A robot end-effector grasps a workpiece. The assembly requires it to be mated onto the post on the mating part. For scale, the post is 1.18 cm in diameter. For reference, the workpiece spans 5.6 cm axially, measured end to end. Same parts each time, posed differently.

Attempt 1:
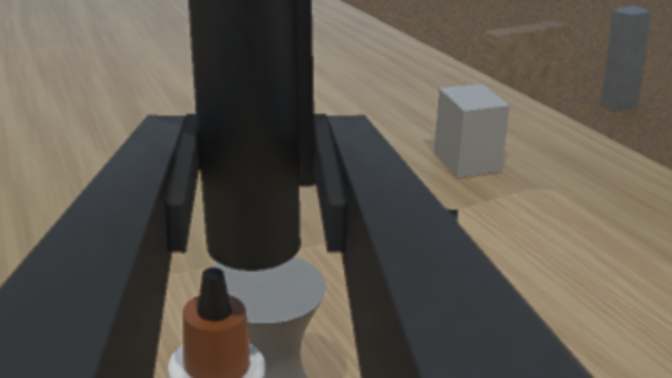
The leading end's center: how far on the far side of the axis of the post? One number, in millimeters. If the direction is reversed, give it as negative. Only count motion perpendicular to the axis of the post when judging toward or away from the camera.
4.0

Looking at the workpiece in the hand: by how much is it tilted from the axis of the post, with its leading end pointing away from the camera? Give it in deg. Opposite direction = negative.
0

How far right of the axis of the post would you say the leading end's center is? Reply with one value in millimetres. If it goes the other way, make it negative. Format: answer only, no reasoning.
6.7

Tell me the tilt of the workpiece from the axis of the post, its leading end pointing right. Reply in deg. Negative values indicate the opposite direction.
2
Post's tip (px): (213, 273)

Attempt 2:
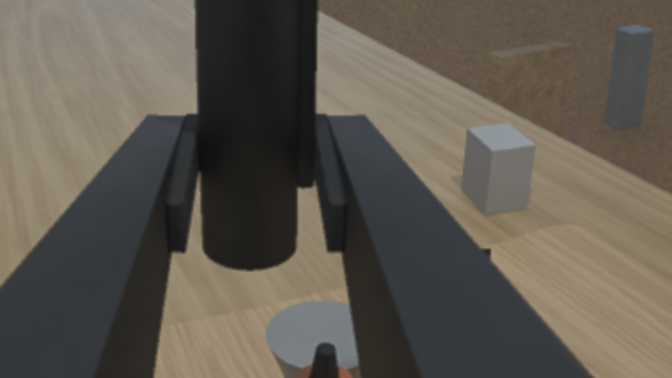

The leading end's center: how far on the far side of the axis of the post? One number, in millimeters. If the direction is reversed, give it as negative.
-0.9

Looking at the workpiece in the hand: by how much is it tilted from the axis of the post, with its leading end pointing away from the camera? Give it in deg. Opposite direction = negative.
0

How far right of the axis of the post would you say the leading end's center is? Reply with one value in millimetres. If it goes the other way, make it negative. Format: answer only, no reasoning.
-13.4

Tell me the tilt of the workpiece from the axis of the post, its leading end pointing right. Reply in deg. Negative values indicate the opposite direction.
0
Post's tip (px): (325, 348)

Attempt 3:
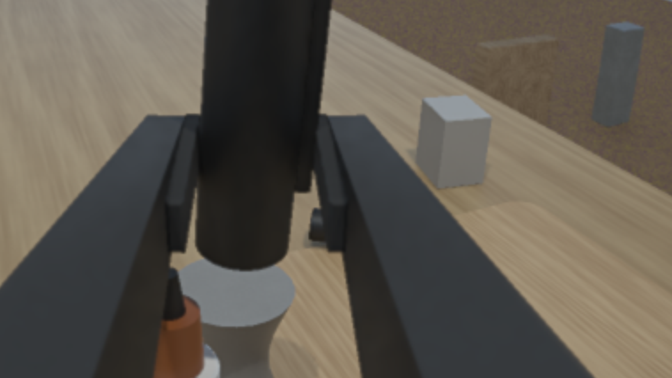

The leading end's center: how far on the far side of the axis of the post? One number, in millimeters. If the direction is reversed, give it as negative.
4.1

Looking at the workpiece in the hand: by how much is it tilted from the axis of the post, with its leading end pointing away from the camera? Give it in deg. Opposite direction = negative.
2

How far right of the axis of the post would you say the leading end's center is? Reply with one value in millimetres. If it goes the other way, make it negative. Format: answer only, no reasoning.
12.2

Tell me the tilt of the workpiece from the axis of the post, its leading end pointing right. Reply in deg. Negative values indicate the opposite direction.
-2
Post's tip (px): (167, 272)

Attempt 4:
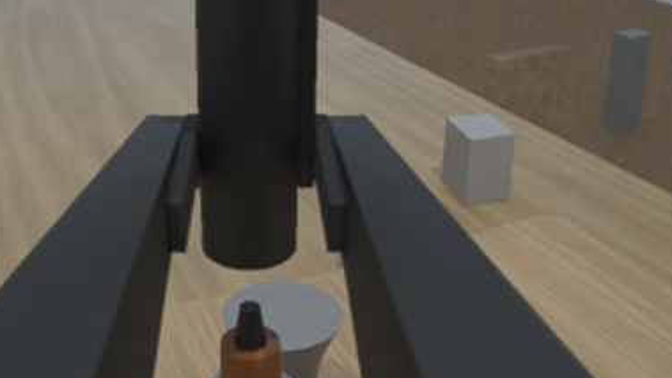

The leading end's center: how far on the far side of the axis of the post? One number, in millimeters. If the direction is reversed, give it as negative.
0.0

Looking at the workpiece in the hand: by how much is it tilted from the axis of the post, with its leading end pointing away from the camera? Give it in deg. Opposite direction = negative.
0

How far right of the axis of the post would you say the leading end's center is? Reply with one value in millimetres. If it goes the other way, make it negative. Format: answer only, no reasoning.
0.0

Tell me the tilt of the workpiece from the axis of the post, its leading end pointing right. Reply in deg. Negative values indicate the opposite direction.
0
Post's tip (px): (249, 306)

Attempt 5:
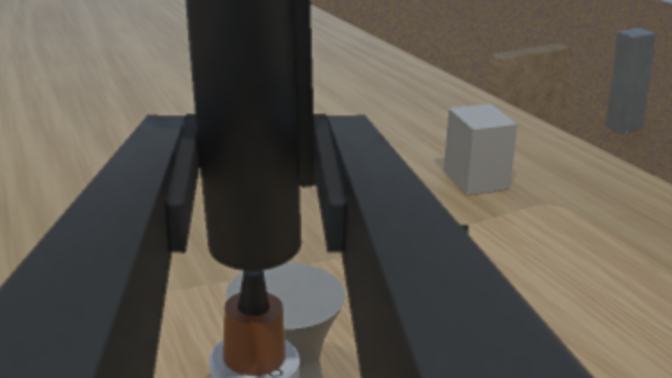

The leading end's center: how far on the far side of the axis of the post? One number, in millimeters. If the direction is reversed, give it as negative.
-4.3

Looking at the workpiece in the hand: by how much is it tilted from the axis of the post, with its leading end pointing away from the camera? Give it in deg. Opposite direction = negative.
4

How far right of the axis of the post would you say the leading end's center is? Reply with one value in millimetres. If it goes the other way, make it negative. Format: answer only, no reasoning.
0.3

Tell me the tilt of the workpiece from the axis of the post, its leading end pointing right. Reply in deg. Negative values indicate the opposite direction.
3
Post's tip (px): (253, 270)

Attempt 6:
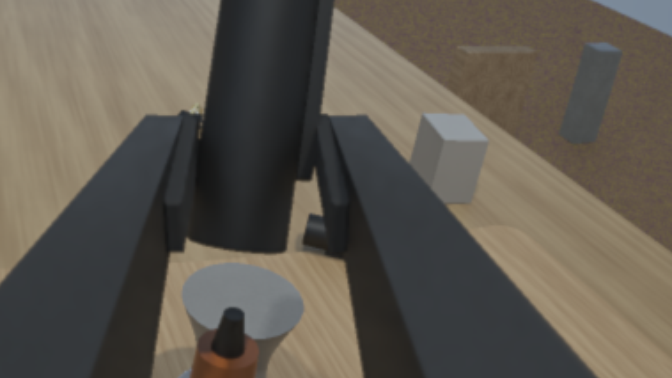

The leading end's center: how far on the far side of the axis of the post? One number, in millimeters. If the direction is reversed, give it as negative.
-1.4

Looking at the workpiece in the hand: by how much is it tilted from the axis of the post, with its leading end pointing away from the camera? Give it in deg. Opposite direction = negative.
-28

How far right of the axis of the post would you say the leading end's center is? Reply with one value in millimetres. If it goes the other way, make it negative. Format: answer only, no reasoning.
-1.6
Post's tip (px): (234, 313)

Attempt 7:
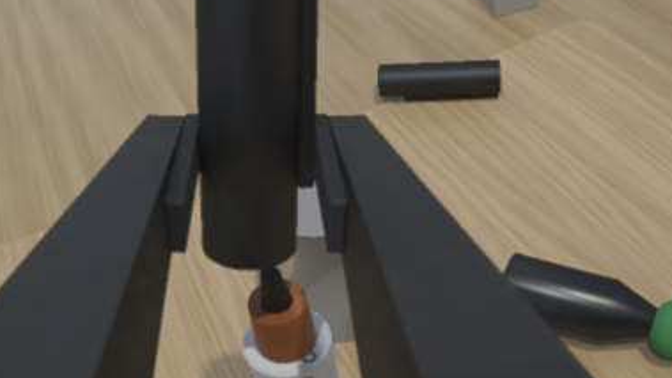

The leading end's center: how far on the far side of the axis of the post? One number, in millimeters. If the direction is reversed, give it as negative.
0.7

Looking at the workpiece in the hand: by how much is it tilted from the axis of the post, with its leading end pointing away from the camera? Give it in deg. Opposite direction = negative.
-15

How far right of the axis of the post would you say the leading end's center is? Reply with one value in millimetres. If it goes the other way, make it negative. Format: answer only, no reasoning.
-2.2

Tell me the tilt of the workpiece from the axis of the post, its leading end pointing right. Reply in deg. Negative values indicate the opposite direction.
-12
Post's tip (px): (269, 273)

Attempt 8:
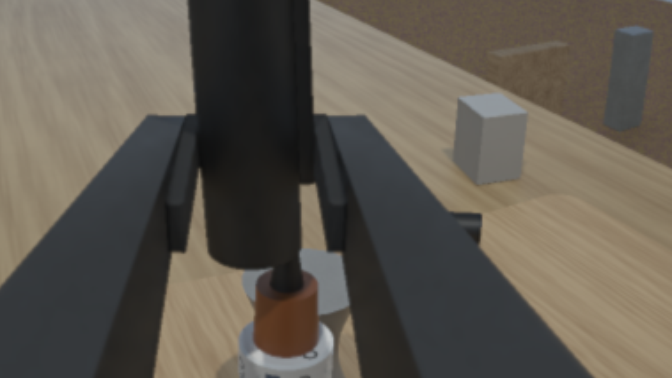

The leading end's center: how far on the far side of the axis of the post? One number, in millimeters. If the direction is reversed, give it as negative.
-1.8

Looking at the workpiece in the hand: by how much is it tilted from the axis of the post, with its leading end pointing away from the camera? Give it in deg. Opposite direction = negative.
-2

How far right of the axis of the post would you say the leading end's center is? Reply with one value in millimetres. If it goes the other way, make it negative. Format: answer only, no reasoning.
-5.4

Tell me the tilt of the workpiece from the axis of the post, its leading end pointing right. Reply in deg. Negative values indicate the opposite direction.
3
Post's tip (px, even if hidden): (287, 244)
